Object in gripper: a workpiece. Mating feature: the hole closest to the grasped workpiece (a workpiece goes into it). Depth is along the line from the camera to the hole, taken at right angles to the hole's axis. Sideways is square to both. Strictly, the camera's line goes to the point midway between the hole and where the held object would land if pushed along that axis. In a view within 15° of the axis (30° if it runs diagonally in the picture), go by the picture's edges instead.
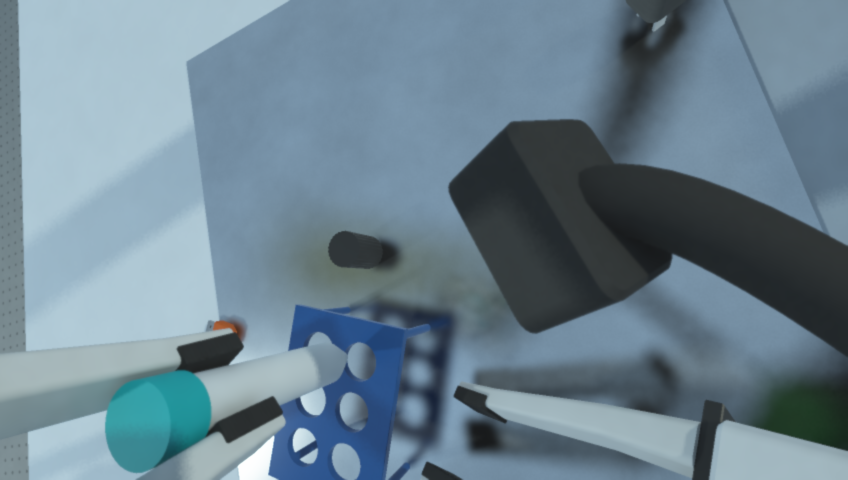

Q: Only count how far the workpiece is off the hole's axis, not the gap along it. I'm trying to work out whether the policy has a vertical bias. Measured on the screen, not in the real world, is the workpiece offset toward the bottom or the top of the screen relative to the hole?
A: Top
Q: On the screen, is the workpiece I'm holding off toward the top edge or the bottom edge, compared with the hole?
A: top
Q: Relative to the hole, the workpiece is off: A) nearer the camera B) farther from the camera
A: B
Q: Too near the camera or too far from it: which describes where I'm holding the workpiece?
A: Too far from it.
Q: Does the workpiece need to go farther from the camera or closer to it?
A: Closer to the camera, by 4 mm.
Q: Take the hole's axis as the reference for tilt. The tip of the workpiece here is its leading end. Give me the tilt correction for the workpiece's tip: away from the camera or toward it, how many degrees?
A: Toward the camera, 3.6°
